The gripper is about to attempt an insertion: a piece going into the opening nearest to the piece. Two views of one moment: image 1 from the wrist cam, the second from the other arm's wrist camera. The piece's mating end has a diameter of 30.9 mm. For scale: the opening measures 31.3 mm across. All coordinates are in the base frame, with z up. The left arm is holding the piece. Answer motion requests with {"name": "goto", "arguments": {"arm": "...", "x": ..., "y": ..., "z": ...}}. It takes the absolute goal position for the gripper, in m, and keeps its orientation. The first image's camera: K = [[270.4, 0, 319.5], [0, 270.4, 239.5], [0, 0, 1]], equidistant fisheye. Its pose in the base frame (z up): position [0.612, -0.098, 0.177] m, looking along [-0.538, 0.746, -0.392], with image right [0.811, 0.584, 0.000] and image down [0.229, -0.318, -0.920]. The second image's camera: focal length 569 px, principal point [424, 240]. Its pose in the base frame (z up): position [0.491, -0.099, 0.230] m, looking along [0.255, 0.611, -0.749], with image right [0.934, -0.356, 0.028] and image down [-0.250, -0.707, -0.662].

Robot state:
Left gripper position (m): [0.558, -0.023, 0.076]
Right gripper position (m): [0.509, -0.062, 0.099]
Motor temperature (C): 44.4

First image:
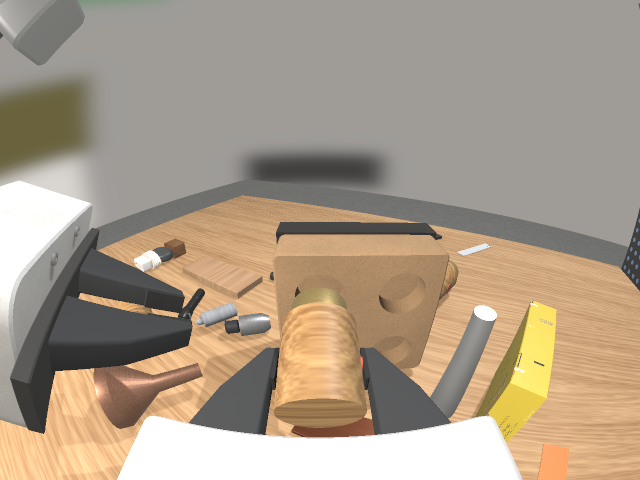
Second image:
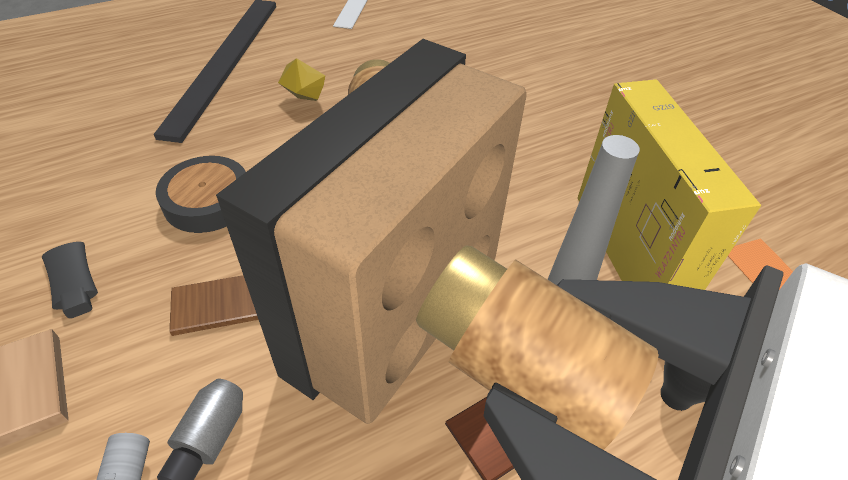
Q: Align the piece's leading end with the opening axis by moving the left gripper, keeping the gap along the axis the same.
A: {"name": "goto", "arguments": {"arm": "left", "x": 0.559, "y": -0.023, "z": 0.073}}
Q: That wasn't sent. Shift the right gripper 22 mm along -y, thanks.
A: {"name": "goto", "arguments": {"arm": "right", "x": 0.509, "y": -0.084, "z": 0.099}}
